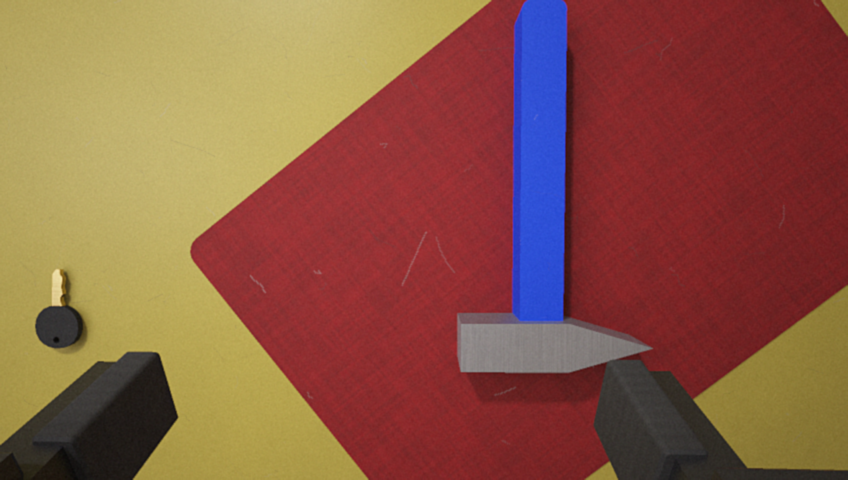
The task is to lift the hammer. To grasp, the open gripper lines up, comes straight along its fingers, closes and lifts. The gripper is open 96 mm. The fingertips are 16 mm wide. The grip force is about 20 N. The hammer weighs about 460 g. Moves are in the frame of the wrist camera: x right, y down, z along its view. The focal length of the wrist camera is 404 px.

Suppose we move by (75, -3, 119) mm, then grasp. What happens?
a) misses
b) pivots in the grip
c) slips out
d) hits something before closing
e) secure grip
a

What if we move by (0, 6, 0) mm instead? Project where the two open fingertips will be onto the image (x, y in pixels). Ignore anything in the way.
(170, 413) and (599, 422)

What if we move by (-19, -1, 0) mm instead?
(87, 383) and (514, 390)

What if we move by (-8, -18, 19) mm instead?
(187, 293) and (540, 298)

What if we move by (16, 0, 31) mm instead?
(287, 348) and (606, 354)

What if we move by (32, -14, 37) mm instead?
(344, 299) and (648, 304)

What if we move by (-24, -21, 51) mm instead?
(192, 275) and (465, 279)

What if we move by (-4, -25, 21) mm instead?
(202, 269) and (549, 274)
